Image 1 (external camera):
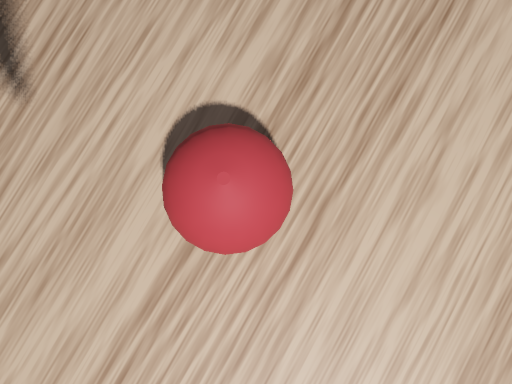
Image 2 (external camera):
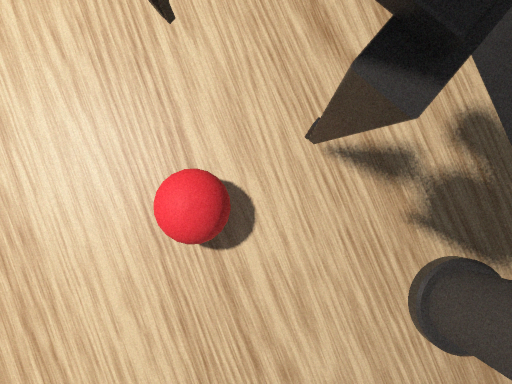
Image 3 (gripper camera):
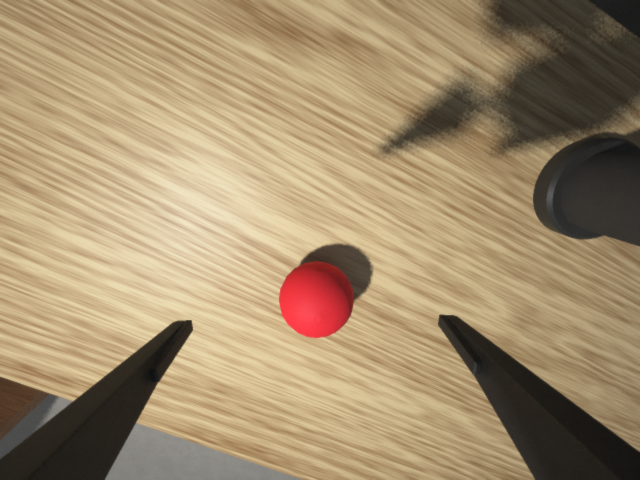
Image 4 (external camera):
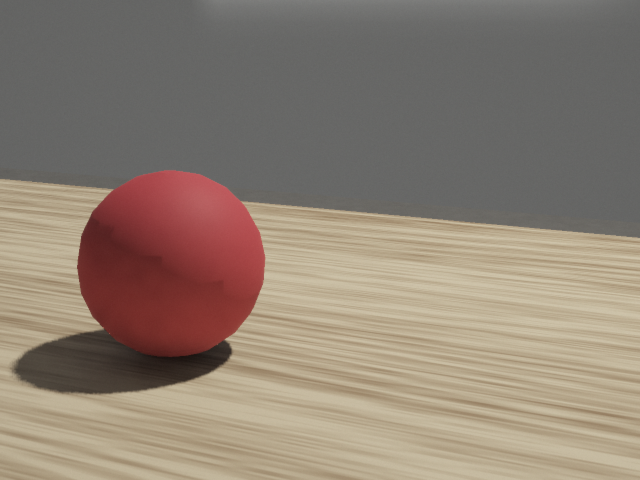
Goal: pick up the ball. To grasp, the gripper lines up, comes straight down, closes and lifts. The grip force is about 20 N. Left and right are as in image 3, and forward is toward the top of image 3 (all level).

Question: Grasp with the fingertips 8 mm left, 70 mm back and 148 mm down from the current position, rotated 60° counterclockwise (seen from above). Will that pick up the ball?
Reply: Yes.

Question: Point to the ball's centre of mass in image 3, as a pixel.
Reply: [316, 298]
